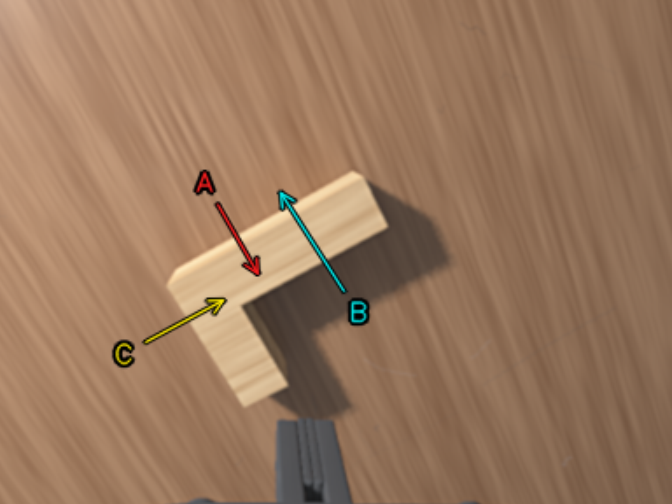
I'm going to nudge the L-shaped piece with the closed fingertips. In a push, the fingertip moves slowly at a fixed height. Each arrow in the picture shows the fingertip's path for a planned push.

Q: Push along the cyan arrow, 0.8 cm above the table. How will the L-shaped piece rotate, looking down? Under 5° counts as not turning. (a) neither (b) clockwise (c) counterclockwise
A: c
